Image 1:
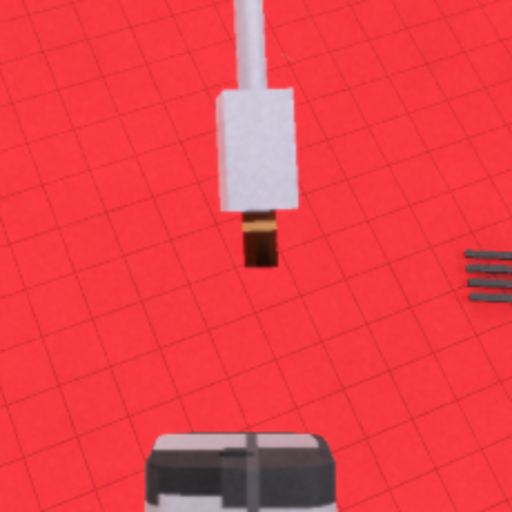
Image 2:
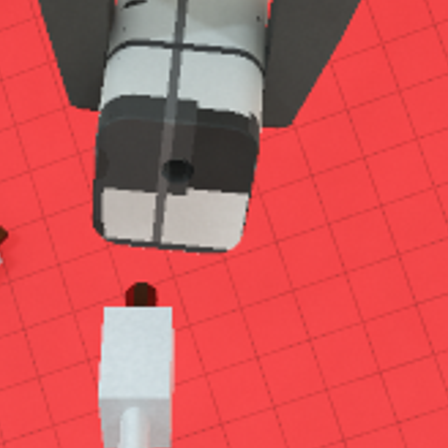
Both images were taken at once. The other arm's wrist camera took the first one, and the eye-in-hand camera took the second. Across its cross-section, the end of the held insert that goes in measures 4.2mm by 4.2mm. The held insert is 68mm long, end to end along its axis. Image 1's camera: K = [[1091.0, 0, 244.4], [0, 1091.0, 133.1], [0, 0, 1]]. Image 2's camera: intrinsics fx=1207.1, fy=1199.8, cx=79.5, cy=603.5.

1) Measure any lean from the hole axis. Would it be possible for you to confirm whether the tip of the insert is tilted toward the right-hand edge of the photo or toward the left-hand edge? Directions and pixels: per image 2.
It is tilted toward the left-hand edge.
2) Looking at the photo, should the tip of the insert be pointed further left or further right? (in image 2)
It should be pointed further right.
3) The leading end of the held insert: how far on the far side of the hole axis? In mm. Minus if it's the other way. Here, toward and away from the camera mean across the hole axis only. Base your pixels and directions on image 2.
0.3
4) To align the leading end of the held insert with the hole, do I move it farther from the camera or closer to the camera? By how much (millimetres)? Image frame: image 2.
closer, 0.3 mm
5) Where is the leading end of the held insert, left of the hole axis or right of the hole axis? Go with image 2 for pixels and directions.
left
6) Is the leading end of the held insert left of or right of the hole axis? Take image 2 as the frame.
left
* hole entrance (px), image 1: [236, 454]
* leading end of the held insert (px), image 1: [261, 267]
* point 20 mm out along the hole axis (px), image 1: [236, 292]
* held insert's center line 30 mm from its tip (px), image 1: [249, 34]
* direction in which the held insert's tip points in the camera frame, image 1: [0.05, 1.00, -0.07]
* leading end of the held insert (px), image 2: [142, 293]
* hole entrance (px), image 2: [177, 171]
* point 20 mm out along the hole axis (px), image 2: [166, 276]
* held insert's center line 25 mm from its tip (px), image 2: [134, 441]
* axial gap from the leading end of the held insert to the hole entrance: 23.1 mm
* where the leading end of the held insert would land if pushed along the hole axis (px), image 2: [156, 170]
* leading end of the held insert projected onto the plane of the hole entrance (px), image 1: [261, 453]
